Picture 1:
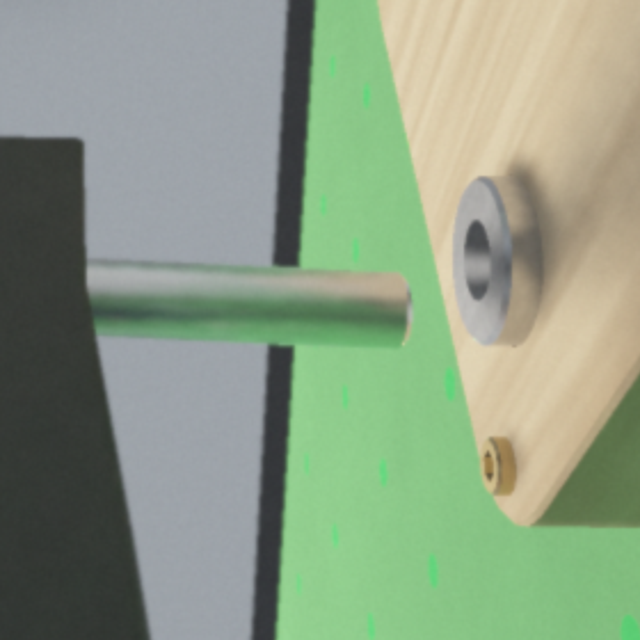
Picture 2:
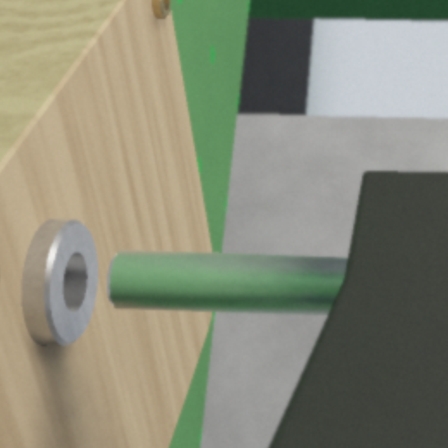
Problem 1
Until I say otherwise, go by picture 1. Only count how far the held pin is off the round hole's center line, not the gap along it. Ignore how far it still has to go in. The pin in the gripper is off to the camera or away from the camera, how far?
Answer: Away from the camera, 0.9 mm.
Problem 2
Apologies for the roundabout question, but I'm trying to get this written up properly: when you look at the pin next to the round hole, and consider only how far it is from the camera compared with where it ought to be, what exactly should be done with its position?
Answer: Move it closer to the camera
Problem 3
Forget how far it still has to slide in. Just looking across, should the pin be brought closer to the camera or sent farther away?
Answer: closer
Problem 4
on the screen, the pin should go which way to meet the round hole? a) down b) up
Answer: b
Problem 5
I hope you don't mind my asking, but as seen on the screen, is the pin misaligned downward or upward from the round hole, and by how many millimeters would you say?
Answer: Downward, 4.0 mm
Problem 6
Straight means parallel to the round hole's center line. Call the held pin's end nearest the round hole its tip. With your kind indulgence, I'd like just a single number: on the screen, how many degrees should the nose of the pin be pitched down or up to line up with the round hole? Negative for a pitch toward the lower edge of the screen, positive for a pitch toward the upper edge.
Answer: +2°
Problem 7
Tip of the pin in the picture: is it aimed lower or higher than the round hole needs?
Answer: lower
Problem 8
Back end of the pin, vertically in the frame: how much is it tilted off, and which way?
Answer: 2°, up
